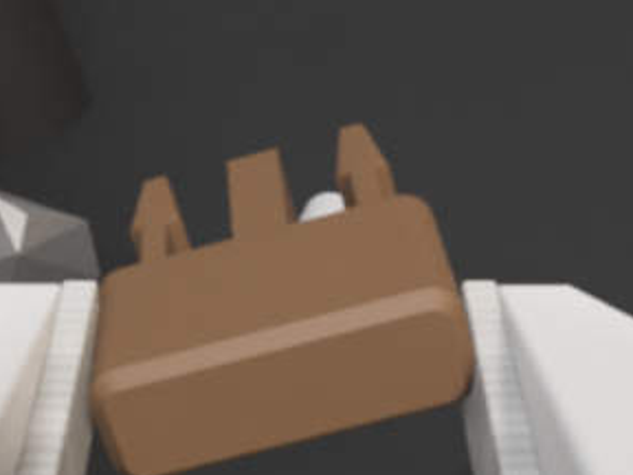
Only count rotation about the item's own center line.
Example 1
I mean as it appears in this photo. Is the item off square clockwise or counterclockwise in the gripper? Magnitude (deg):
Counterclockwise, 15°

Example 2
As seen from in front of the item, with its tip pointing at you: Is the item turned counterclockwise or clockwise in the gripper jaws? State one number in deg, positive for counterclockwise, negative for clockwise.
-15

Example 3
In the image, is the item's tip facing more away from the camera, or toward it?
Away
